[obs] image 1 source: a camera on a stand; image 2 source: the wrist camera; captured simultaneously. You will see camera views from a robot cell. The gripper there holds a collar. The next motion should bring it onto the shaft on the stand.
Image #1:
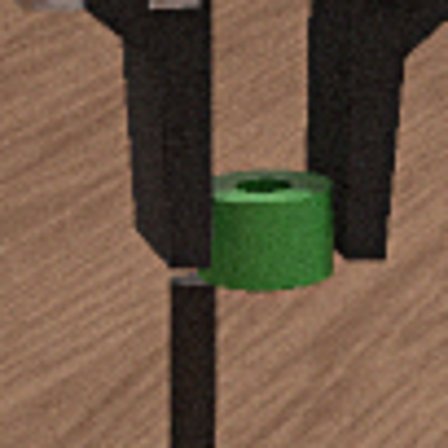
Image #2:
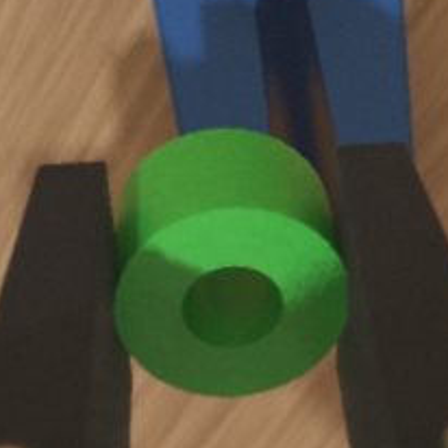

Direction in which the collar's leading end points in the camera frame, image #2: [-0.06, -0.59, 0.80]
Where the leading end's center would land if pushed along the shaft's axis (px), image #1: (265, 285)
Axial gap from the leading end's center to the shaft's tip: 1 mm
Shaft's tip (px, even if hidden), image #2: (322, 254)
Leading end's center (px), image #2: (221, 221)
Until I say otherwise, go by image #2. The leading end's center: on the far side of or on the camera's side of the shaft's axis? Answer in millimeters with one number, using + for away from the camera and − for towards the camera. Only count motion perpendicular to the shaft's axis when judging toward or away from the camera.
-5
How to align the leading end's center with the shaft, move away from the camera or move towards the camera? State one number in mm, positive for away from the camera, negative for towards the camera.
+5
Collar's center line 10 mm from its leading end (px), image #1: (263, 196)
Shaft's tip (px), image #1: (193, 279)
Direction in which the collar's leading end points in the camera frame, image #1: [0.03, 0.93, 0.35]
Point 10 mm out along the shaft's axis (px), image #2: (334, 329)
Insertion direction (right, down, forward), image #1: [-0.01, 0.94, 0.35]
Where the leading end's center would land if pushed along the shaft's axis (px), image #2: (221, 211)
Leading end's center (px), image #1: (265, 274)
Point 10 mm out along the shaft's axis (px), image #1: (194, 202)
